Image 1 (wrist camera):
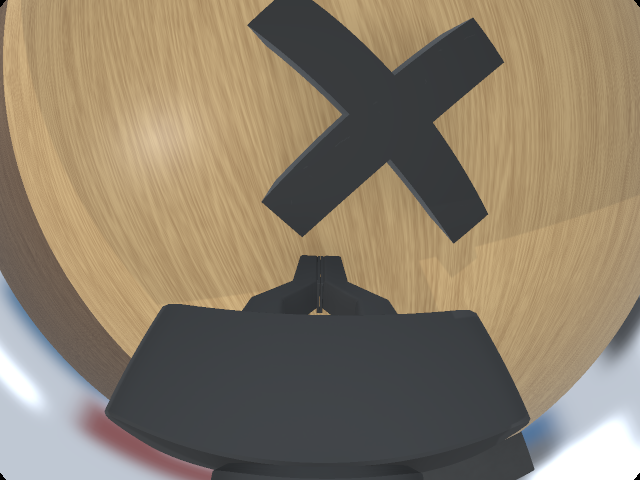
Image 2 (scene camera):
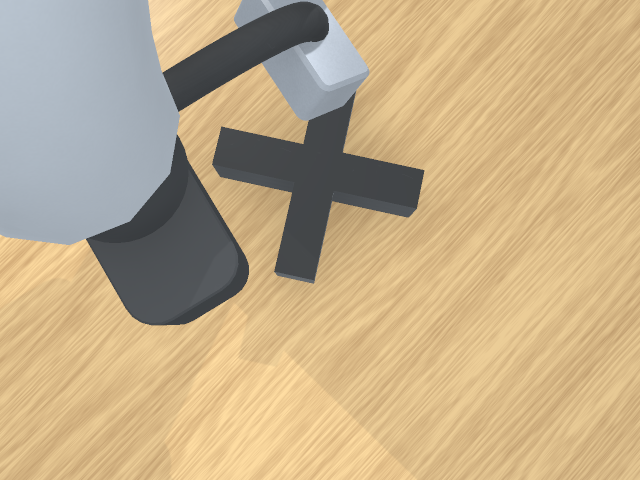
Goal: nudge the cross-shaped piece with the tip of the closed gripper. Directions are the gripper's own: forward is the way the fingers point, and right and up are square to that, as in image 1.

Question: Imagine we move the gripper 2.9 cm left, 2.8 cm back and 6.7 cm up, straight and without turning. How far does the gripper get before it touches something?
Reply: About 2.8 cm

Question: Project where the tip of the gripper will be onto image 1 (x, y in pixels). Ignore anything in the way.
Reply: (239, 152)
